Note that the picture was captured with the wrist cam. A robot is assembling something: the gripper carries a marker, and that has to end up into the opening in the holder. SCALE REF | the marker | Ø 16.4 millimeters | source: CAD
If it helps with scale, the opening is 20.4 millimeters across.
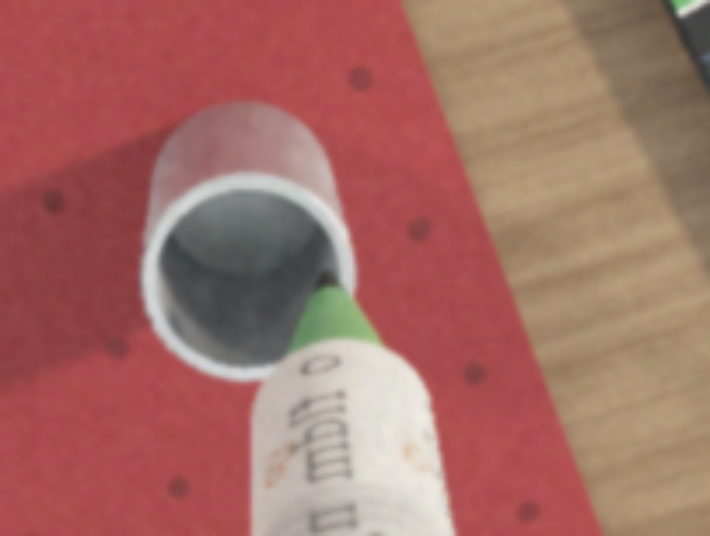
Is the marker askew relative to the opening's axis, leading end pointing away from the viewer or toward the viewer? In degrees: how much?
7° toward

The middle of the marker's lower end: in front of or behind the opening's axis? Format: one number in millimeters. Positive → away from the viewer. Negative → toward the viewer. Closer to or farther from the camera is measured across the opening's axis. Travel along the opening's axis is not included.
-0.2

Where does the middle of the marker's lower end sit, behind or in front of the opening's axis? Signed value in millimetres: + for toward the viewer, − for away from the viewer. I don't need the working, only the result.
0.2

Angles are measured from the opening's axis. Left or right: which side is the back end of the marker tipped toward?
Left

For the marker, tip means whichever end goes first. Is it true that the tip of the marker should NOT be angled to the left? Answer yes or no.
no
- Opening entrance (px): (247, 279)
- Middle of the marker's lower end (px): (328, 276)
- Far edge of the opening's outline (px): (260, 367)
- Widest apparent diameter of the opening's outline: 186 px
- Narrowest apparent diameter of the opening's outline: 179 px
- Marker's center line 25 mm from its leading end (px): (337, 376)
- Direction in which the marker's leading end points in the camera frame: [-0.02, -0.41, 0.91]
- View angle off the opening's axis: 15°
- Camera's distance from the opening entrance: 22.2 cm
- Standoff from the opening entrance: 4.0 mm
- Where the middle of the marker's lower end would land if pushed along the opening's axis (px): (326, 267)
